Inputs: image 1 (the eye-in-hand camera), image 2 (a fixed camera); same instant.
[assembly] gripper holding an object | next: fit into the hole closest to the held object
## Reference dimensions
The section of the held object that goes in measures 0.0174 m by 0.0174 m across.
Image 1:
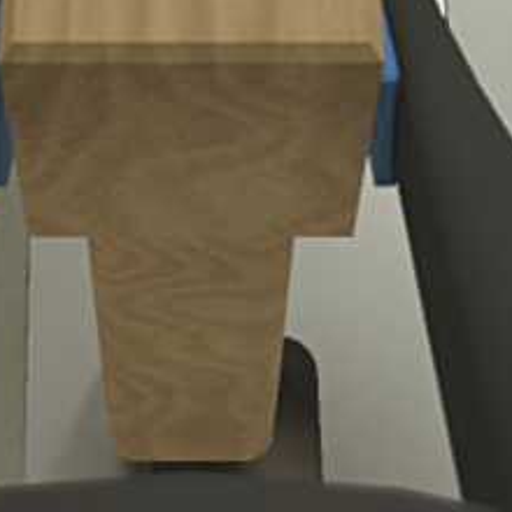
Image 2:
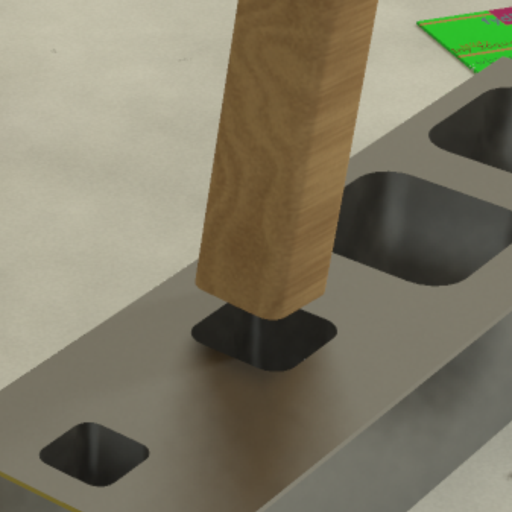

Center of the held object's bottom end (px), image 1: (190, 379)
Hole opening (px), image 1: (229, 427)
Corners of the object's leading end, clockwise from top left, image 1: (111, 301), (269, 301), (273, 460), (108, 460)
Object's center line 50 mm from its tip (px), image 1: (190, 189)
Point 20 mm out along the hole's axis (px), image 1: (224, 382)
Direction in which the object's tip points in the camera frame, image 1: [0.00, 0.56, 0.83]
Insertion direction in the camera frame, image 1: [0.04, 0.48, 0.87]
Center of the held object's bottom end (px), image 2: (259, 286)
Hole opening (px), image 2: (264, 331)
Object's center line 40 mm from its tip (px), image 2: (296, 69)
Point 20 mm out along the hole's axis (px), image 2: (271, 227)
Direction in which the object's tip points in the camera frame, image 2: [-0.06, 0.88, 0.47]
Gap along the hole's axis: 5 mm
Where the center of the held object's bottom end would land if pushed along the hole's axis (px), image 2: (258, 313)
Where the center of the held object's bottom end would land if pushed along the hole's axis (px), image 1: (192, 391)
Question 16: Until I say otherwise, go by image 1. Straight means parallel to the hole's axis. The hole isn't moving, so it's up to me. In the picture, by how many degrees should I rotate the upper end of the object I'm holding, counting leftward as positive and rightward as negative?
2°
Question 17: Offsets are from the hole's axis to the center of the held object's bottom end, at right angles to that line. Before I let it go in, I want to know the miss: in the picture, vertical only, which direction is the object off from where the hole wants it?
Up
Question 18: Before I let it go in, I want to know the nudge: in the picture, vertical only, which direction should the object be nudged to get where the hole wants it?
Down
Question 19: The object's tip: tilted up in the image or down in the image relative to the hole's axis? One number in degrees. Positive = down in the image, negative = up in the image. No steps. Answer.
5
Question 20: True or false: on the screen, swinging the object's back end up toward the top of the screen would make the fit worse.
True
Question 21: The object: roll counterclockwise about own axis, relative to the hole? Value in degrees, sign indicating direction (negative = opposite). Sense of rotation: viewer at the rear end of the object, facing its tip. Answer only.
-1
